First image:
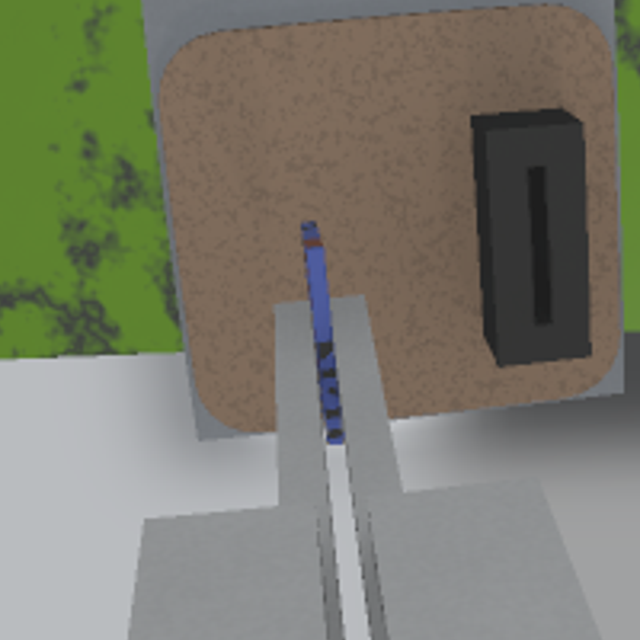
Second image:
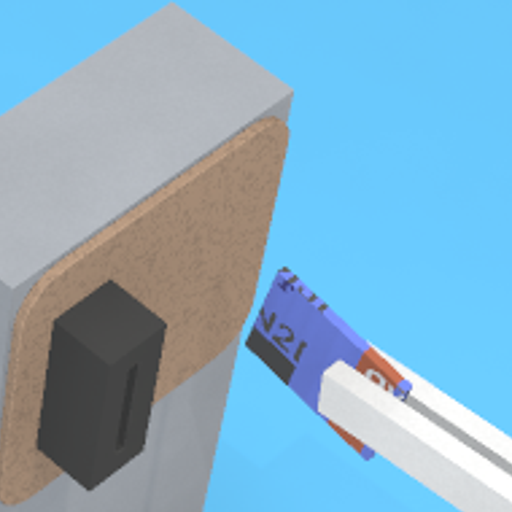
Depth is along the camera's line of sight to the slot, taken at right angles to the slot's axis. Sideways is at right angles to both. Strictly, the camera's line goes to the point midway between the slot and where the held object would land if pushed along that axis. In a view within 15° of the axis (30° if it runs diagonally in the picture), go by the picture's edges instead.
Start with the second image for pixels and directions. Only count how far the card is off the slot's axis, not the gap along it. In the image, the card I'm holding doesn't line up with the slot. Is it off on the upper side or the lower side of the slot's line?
upper

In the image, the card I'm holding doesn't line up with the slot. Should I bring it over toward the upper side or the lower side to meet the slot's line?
lower

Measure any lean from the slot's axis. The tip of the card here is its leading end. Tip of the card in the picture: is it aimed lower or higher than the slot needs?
higher

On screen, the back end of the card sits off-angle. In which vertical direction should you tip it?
Up

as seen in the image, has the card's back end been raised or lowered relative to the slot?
it's been lowered.

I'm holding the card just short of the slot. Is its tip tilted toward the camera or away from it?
Toward the camera.

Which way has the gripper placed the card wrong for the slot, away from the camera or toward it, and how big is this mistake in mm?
Away from the camera, 15.8 mm.

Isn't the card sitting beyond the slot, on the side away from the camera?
Yes
